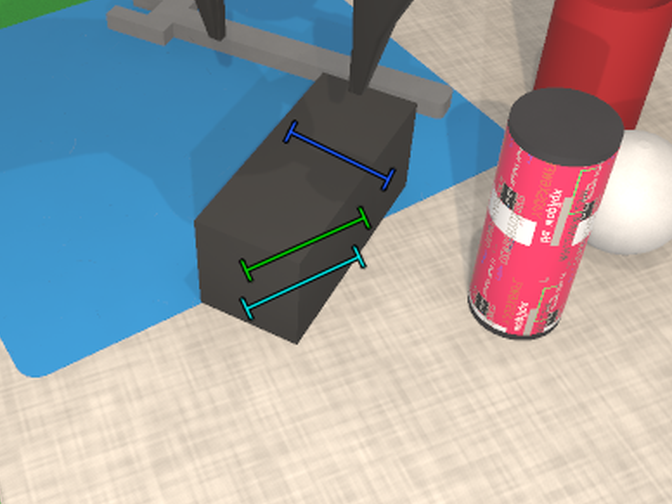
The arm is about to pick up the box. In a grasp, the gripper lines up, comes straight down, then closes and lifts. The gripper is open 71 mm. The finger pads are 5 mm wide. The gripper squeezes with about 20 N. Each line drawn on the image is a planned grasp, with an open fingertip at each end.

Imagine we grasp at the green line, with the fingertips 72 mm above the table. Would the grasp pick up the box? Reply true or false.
false
